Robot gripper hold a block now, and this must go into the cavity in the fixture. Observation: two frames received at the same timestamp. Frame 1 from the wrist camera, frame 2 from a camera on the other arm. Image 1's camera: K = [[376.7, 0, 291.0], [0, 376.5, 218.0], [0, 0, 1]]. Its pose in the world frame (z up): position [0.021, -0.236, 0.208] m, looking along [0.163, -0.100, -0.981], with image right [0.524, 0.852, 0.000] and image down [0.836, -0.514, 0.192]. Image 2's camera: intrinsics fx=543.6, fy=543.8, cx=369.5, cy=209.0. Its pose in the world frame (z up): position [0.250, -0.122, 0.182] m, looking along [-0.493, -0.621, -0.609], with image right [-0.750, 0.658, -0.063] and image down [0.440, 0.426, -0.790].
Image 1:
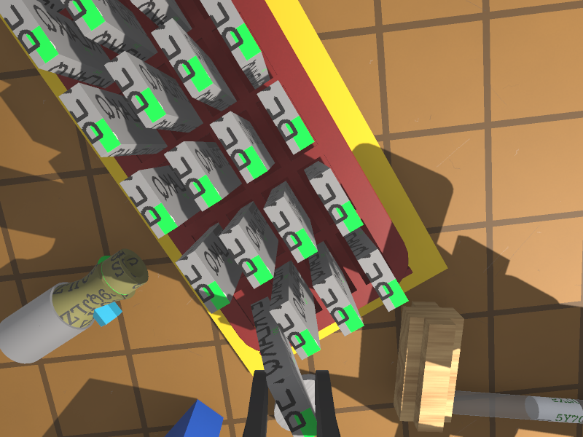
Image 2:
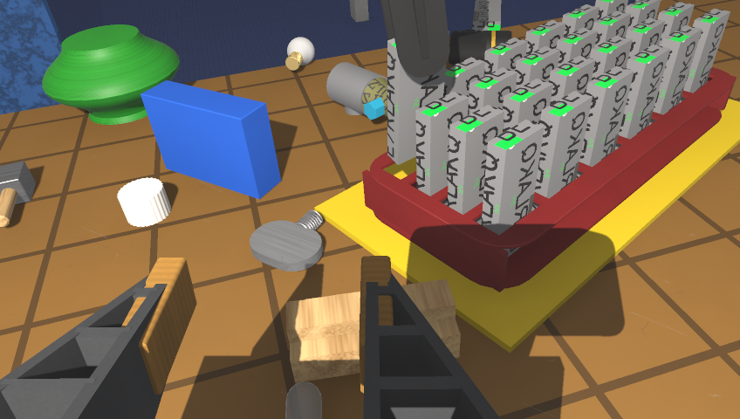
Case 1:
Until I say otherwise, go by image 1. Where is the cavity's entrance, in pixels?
(260, 312)
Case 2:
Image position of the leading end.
(269, 322)
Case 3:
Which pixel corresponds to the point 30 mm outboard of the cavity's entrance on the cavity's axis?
(255, 342)
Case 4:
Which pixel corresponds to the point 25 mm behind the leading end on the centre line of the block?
(277, 348)
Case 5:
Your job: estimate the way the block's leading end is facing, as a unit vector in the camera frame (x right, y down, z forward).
[-0.19, -0.18, 0.96]
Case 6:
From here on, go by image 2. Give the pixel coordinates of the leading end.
(413, 150)
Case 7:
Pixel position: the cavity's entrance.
(412, 161)
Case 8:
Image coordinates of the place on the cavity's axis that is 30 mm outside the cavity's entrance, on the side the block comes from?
(411, 109)
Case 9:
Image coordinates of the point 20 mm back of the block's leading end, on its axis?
(414, 118)
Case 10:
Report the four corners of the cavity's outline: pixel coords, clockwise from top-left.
(380, 168), (422, 144), (443, 155), (400, 179)
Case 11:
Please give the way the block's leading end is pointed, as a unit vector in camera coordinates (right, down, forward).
[0.02, 0.66, 0.75]
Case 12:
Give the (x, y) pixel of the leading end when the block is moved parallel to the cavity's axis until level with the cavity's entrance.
(413, 166)
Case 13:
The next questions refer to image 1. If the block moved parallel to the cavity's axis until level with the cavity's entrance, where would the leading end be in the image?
(270, 313)
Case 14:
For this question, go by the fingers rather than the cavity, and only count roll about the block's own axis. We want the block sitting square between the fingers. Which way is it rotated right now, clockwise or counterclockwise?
Right now it's rotated counterclockwise, by 23°.
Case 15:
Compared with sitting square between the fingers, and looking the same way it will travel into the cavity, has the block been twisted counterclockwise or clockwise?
counterclockwise
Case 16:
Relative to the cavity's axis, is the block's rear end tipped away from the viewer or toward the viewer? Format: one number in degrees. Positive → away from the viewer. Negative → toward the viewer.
-2
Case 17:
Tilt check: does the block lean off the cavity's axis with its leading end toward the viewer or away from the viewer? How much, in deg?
2° away
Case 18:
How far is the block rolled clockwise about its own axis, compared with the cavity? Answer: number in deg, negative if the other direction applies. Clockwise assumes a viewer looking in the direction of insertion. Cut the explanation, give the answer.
9
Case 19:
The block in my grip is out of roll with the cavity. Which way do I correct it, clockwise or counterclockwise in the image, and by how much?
Counterclockwise, by 9°.
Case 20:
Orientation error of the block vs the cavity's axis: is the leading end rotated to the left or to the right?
Left
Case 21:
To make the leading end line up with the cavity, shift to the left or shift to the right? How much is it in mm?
5.1 mm left
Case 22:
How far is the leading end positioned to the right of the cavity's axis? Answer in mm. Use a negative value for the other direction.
5.1
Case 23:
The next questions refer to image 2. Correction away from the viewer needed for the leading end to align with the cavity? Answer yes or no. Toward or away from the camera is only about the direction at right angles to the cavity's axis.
Yes
